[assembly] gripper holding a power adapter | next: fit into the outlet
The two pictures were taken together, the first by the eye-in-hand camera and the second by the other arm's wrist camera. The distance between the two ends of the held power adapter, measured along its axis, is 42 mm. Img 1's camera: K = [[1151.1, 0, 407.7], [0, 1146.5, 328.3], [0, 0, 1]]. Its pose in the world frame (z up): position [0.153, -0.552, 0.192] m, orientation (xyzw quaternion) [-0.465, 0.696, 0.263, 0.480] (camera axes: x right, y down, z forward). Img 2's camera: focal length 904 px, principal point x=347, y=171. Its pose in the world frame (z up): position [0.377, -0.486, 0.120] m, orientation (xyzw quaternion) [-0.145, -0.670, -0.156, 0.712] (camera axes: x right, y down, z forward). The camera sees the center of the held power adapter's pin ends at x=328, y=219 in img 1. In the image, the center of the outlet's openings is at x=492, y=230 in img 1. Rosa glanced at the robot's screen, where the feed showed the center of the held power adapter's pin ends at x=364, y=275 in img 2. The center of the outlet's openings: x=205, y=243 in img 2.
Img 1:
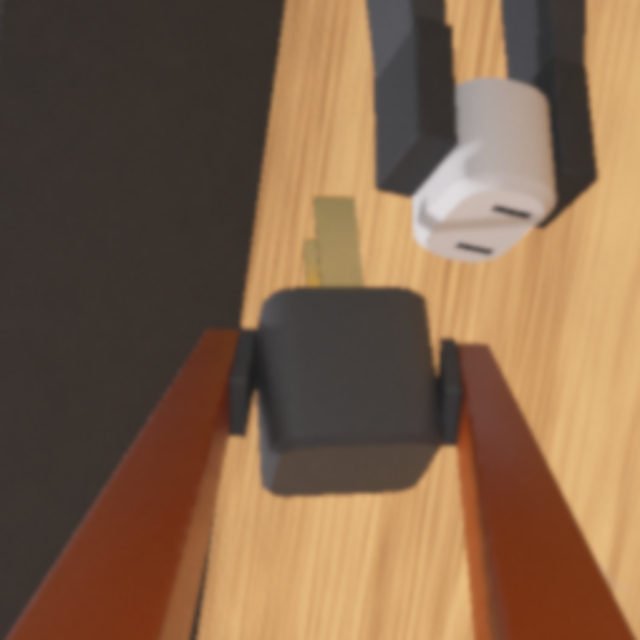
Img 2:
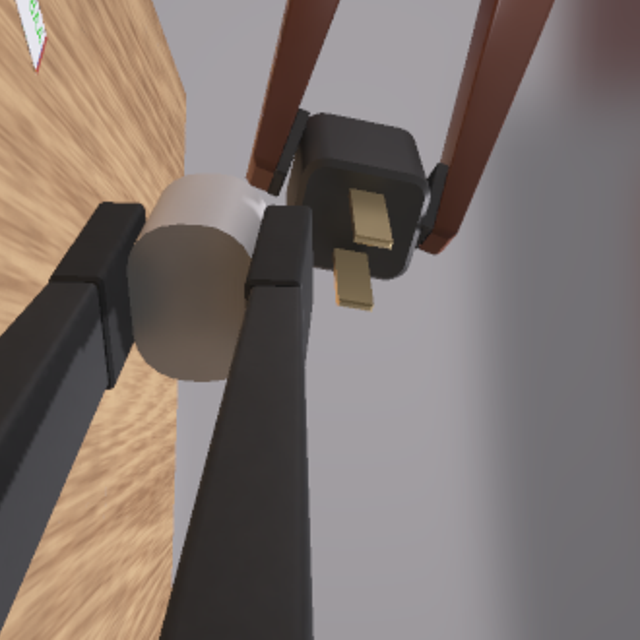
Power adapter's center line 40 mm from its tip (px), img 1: x=349, y=457
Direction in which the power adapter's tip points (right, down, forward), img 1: [-0.11, -0.89, 0.44]
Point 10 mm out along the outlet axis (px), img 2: x=214, y=217
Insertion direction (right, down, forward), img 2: [-0.03, 0.39, -0.92]
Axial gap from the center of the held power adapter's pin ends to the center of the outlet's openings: 1 mm
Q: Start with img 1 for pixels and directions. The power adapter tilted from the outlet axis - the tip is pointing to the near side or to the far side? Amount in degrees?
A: 0°
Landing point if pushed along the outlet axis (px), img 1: x=328, y=215
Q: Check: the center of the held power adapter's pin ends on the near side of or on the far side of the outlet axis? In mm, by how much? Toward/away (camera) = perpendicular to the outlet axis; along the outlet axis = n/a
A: Near side, 6 mm
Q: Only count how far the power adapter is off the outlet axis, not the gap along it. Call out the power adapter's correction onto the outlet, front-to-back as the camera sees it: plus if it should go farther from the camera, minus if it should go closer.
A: +6 mm
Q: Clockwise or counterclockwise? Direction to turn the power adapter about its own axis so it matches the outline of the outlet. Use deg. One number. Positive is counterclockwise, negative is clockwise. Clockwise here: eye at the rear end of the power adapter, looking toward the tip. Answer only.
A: -13
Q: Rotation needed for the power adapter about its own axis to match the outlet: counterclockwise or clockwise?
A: Clockwise
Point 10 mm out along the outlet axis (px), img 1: x=495, y=285
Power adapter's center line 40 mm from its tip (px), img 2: x=350, y=172
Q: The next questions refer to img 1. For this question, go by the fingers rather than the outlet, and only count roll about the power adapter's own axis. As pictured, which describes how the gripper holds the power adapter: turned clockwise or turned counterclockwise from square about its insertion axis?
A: It's held turned clockwise from square.
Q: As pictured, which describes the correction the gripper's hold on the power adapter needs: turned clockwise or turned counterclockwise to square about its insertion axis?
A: It needs to be turned counterclockwise.
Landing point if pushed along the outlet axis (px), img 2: x=364, y=277
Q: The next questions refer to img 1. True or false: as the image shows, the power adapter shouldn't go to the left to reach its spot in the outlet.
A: True
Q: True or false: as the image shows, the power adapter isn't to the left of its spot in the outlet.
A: False
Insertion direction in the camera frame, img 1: [-0.02, -0.90, 0.43]
